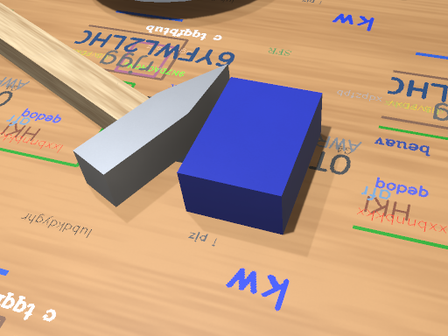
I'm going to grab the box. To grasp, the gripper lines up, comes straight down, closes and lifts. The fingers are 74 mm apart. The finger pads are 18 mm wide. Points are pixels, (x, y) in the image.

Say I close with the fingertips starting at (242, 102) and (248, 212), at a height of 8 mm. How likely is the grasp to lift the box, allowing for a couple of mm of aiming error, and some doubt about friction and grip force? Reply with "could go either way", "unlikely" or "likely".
unlikely
